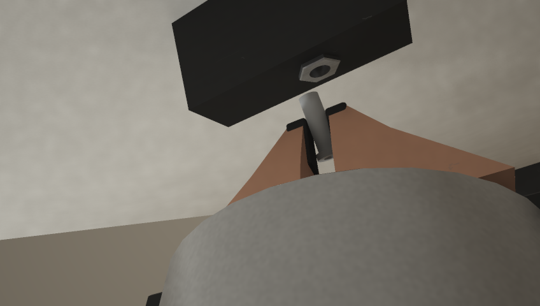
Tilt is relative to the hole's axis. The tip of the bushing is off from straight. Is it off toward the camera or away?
toward

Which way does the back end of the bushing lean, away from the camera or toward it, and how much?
Away from the camera, 4 degrees.

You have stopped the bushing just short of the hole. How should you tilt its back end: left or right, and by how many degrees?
Left, 3°

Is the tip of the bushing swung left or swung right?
It's swung left.

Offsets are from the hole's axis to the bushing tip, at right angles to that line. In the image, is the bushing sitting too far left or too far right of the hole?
Left

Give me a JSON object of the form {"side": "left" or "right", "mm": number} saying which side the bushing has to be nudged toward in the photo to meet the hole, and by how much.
{"side": "right", "mm": 6.1}
